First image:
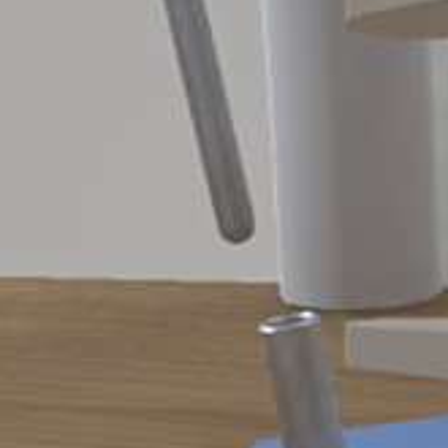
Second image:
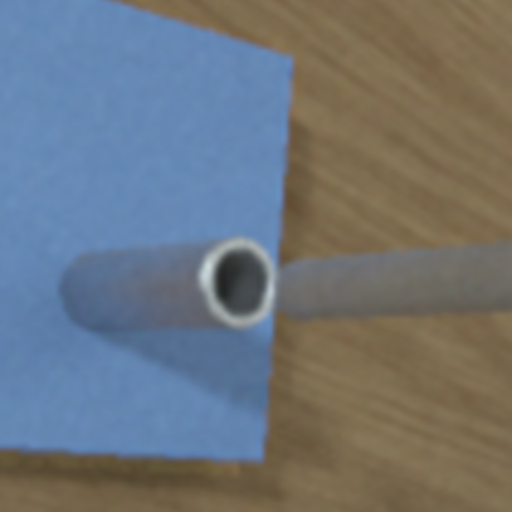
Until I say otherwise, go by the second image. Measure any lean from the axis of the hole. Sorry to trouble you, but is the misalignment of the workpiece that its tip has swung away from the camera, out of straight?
Yes
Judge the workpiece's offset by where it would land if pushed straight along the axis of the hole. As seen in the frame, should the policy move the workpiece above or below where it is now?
Above
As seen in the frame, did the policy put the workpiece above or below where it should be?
Below
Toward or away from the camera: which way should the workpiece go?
Away from the camera
